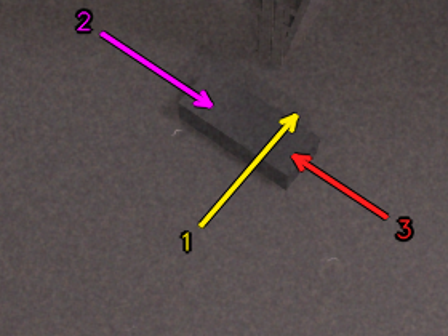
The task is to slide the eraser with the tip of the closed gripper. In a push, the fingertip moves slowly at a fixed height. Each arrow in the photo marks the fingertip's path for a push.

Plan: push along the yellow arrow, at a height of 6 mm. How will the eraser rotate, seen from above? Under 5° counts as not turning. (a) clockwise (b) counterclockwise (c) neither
b
